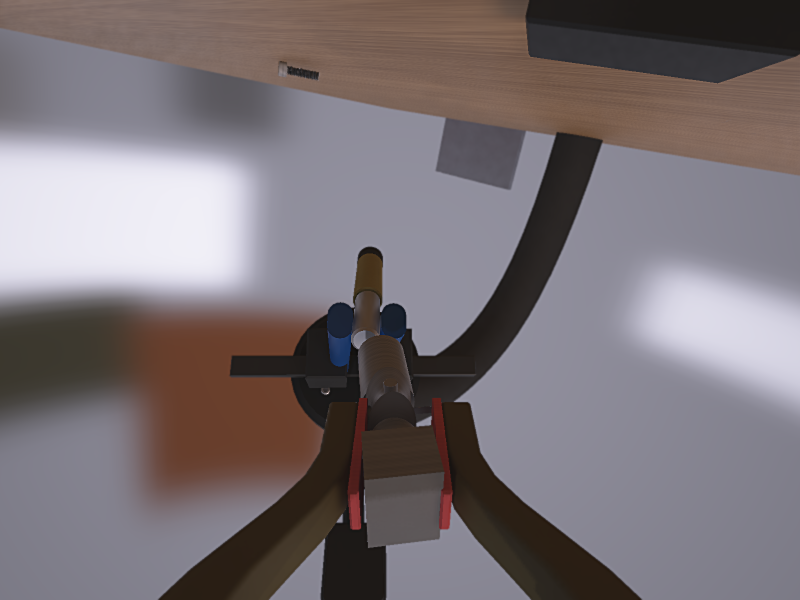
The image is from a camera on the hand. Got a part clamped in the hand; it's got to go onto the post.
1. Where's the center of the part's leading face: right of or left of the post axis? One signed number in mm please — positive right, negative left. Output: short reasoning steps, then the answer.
Leading end at [380, 353], post at [365, 340]
Gap along the axis ≈ 7.6 mm
Pushed straight on, it lands at [380, 340]
Its miss has a component of 15.4 px right
Scale that way ≈ 3.0 px/mm
Offset = 15.4 / 3.0 = 5.1 mm
Answer: 5.1

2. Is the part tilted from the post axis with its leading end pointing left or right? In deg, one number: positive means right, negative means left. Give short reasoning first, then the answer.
Leading end at [380, 353]
50 mm back along its center line: [400, 485]
If it were straight, that would be at [380, 485]
The difference has a component of 20.6 px right
At about 4.56 px/mm, that's 20.6 / 4.56 = 4.5 mm
Its back end leans asin(4.5 / 50) = 5° that way, so its leading end points left
Answer: -5

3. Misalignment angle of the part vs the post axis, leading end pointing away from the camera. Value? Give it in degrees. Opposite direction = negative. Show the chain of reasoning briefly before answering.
If it were straight, the part would be seen about 35° from end-on
It's seen about 36° from end-on
Its back end leans 36 - 35 = 1° farther from the camera, so its leading end points closer to the camera
Answer: -1
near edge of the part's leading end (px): [381, 334]
